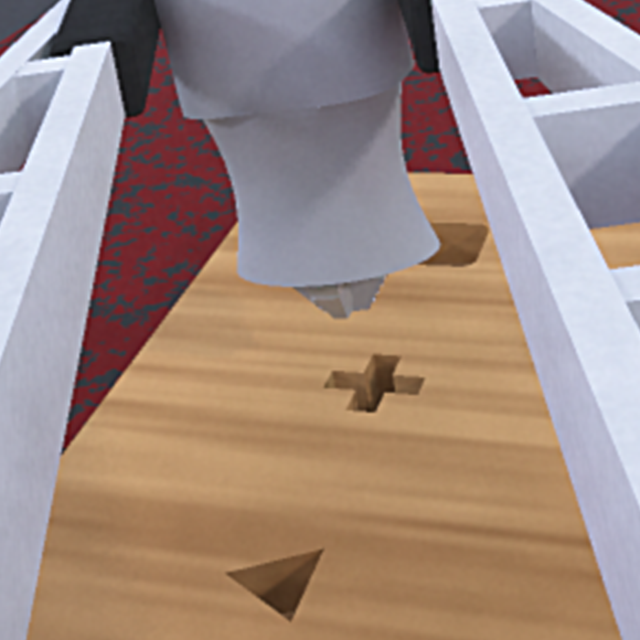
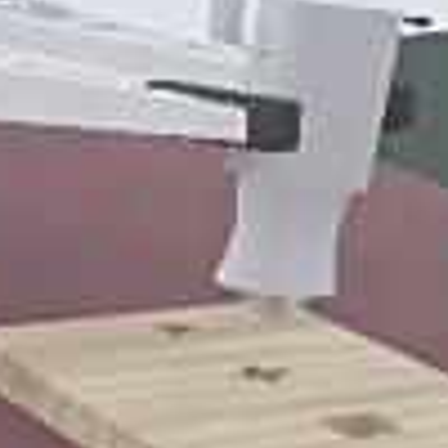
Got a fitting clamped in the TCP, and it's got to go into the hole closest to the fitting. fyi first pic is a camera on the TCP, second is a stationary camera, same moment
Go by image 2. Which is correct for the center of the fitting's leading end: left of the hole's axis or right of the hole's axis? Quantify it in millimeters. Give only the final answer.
right, 1 mm
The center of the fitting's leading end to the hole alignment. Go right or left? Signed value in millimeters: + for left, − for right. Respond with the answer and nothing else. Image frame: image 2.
1
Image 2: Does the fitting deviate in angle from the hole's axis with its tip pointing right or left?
left
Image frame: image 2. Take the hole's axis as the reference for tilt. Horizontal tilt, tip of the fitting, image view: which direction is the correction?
Right
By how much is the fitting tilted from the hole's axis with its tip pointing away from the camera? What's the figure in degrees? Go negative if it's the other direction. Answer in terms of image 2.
0.9
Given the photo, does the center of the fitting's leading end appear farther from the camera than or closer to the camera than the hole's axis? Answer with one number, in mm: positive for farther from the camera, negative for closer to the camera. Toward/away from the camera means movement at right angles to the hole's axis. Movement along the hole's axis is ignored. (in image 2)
1
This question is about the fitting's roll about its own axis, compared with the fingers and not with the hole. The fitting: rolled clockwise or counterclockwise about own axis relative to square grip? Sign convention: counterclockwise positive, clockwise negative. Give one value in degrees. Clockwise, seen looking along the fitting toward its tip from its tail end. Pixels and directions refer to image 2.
-20.3
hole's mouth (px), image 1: (374, 382)
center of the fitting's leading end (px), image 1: (348, 308)
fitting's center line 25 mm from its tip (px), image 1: (291, 62)
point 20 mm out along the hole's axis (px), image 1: (347, 201)
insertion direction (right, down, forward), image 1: [0.15, 0.94, 0.32]
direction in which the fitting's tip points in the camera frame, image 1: [0.22, 0.95, 0.20]
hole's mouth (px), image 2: (262, 373)
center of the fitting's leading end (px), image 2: (269, 316)
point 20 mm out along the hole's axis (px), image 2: (268, 248)
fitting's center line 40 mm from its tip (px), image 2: (319, 64)
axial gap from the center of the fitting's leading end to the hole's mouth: 9 mm
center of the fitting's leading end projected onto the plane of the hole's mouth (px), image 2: (266, 371)
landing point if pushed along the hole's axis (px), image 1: (360, 386)
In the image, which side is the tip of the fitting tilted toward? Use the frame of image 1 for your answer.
Right
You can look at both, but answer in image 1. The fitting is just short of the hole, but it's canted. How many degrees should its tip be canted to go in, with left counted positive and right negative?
+4.2°
